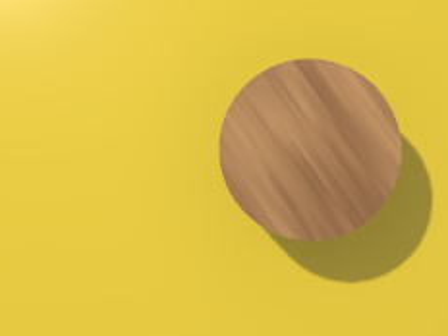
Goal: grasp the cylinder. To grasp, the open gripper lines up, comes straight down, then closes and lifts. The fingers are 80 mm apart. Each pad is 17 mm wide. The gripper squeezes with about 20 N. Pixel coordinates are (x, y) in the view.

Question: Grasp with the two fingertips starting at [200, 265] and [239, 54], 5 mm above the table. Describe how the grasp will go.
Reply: A finger catches its edge, and pushes it aside.
